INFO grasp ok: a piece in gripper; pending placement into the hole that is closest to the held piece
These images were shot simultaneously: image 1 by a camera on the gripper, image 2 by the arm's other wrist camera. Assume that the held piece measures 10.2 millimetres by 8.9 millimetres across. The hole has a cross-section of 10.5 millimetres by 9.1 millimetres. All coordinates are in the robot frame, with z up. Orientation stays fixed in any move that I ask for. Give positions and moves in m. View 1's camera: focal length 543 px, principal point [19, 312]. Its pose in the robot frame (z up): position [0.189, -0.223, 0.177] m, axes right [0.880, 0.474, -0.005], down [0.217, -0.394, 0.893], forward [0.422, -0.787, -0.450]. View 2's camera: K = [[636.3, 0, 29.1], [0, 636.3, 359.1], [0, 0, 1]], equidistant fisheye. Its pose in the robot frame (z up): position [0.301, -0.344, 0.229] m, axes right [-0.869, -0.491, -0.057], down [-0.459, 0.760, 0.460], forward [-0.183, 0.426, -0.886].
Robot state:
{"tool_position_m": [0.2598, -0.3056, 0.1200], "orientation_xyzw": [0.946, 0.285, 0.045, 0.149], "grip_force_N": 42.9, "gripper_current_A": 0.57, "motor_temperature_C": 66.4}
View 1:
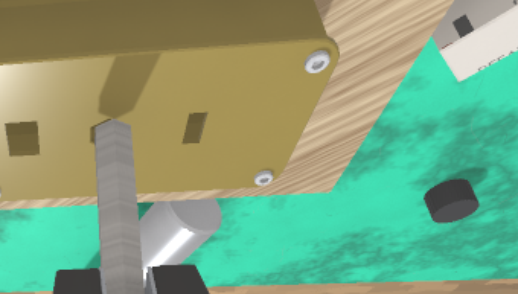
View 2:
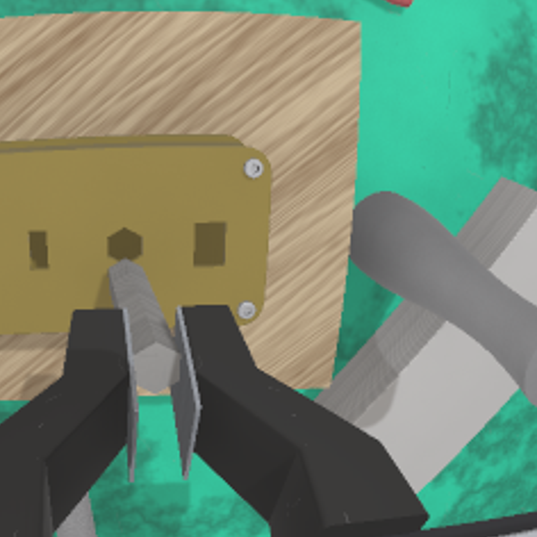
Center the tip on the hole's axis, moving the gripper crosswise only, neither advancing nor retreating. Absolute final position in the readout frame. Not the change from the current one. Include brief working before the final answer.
Now at [0.2598, -0.3056, 0.1200]
Move by [0.0031, -0.0055, 0.0000]
x: 0.2598 + 0.0031 = 0.2629
y: -0.3056 - 0.0055 = -0.3111
z: 0.1200 + 0.0000 = 0.1200
So: [0.2629, -0.3111, 0.1200]
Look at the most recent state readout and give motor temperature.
66.4 C
